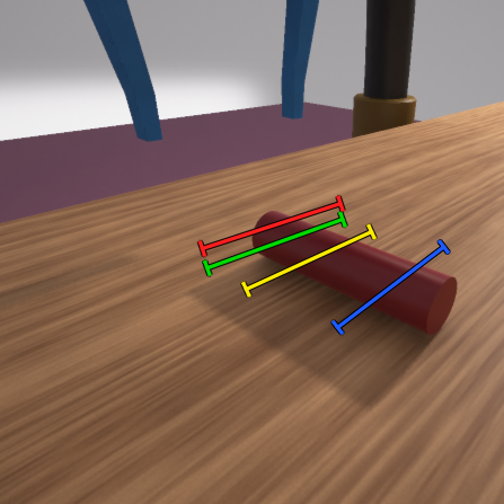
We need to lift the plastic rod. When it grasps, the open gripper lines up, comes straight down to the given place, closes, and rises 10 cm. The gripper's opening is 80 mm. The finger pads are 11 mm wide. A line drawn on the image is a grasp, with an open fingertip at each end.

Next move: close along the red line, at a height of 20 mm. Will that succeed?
No
